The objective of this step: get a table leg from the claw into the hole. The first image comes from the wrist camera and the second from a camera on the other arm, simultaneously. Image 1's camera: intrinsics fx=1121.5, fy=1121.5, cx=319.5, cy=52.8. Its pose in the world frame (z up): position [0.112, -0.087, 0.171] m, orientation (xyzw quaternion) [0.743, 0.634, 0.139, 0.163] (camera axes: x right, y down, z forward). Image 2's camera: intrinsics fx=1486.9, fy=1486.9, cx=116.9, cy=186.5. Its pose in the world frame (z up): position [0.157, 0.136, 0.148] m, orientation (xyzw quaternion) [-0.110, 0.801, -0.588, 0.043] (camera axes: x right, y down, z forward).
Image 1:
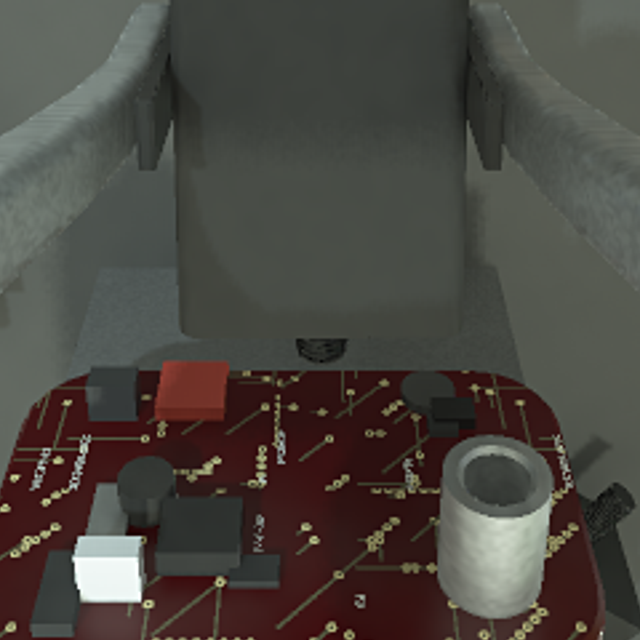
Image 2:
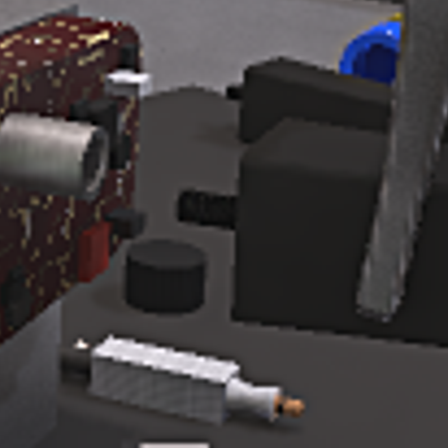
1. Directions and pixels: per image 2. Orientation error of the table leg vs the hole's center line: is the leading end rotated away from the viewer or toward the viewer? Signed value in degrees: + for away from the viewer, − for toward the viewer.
0
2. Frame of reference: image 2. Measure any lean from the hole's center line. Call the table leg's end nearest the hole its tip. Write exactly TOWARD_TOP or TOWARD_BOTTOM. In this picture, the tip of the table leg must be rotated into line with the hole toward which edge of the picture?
TOWARD_TOP
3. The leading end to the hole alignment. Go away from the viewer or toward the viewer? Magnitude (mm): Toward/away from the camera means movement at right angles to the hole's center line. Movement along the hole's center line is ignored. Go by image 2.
Toward, 21.6 mm
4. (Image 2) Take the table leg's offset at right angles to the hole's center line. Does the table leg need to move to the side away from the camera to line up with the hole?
No
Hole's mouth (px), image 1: [497, 475]
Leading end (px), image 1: [321, 348]
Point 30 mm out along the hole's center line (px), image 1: [517, 244]
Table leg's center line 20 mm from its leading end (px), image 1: [320, 203]
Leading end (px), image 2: [181, 205]
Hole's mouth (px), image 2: [95, 164]
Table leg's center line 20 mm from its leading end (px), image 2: [296, 221]
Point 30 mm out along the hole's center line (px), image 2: [278, 197]
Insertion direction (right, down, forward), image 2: [-0.92, -0.17, 0.34]
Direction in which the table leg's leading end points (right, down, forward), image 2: [-0.93, -0.13, 0.35]
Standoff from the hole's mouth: 8.3 mm
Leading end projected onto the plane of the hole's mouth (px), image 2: [135, 197]
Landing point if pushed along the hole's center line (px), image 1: [321, 405]
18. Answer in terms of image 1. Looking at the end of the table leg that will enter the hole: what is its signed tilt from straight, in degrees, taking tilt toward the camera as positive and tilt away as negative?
-2°
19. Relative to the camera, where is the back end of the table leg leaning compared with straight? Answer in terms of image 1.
Toward the camera
